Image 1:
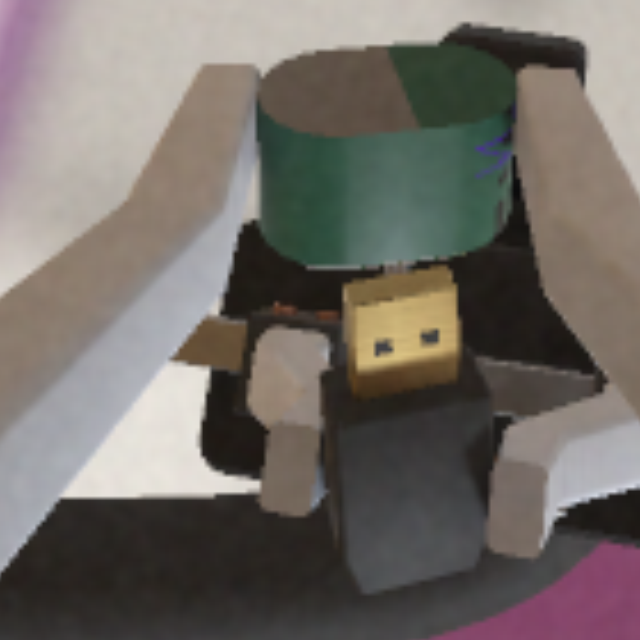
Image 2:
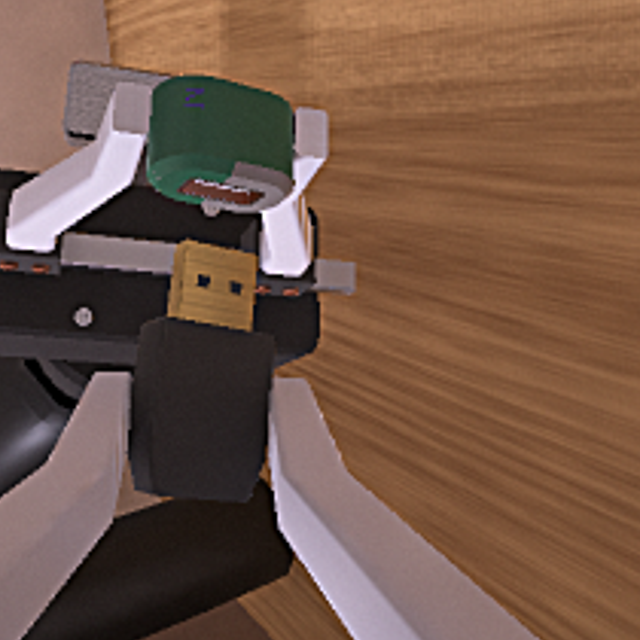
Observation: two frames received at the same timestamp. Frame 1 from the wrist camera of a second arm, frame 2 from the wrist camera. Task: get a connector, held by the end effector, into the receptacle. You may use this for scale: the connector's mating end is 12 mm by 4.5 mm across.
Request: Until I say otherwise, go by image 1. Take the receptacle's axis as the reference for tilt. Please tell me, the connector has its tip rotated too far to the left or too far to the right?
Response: Too far to the left.
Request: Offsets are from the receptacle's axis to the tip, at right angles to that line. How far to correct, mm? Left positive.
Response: 1.9 mm
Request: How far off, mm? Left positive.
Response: -1.9 mm
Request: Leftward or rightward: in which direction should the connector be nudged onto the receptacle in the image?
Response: Leftward
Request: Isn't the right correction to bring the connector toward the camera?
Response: Yes
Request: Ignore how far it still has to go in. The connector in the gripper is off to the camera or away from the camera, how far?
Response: Away from the camera, 6.1 mm.
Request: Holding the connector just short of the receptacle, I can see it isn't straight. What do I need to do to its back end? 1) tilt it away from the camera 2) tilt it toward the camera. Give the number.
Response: 1
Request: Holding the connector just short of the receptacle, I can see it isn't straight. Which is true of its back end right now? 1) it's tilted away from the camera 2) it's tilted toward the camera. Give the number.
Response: 2
